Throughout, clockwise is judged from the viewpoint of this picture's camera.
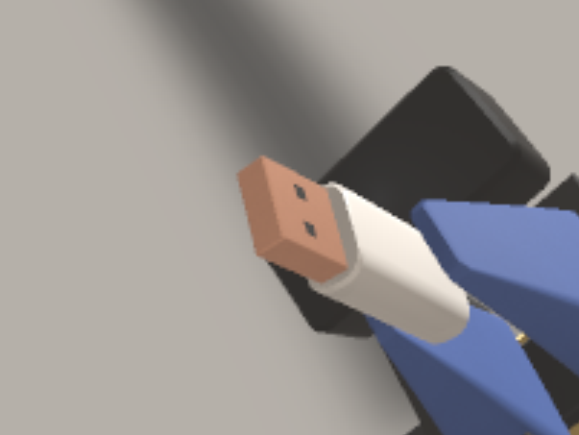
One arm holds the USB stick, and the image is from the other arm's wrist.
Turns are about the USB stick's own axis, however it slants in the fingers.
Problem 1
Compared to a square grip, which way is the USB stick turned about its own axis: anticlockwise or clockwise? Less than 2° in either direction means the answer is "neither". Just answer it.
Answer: Clockwise
